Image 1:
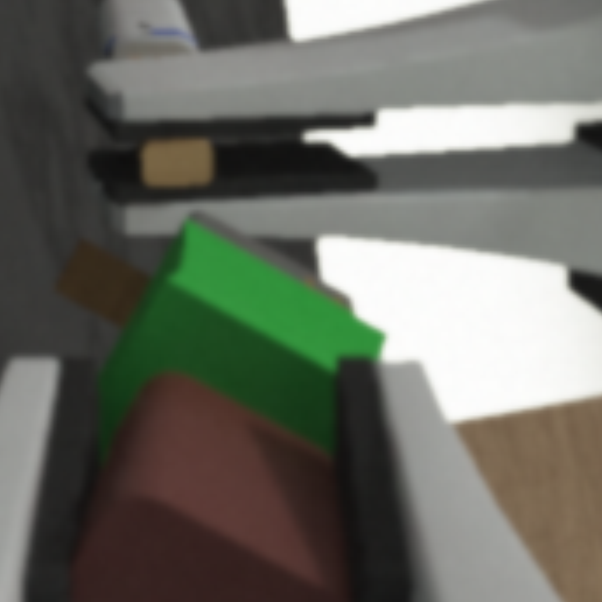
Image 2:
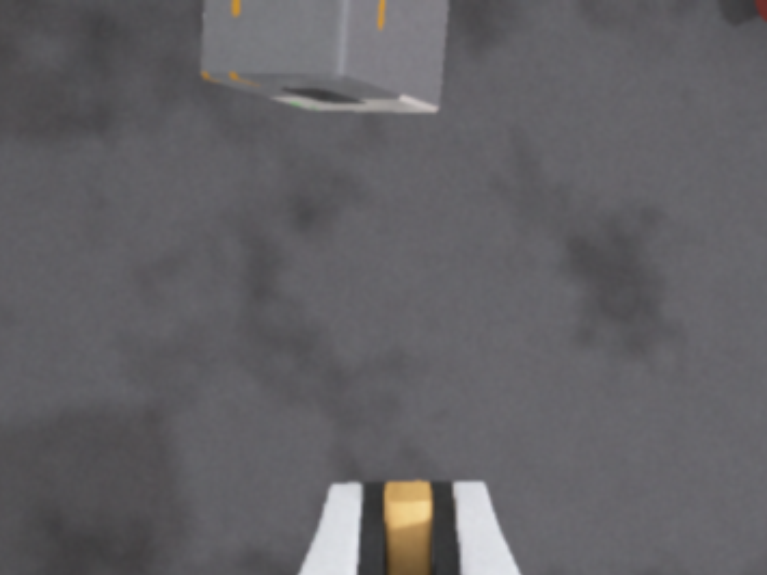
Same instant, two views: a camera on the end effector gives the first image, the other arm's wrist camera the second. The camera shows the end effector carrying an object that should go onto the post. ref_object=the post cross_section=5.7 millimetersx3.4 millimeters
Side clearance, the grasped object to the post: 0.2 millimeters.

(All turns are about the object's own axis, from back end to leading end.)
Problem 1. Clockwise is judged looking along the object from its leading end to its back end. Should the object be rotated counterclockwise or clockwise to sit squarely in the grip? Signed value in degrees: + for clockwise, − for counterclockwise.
29
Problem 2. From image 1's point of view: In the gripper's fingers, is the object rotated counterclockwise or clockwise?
Clockwise
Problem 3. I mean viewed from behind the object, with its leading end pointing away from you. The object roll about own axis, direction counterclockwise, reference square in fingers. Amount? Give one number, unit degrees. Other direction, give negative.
-29
